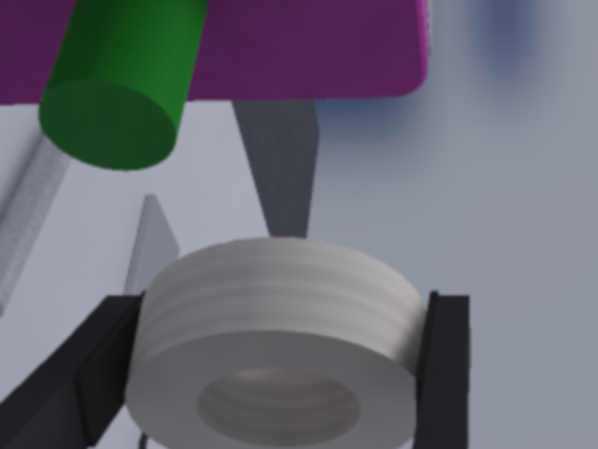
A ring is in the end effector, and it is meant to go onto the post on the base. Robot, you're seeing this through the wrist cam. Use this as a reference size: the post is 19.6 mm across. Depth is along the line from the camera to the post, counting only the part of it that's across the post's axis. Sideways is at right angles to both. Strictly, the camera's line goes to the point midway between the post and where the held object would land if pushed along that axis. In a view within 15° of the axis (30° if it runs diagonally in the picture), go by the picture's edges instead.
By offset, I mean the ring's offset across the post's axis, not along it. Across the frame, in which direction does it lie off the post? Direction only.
right
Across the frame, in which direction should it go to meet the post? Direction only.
left
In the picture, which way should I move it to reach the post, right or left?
left
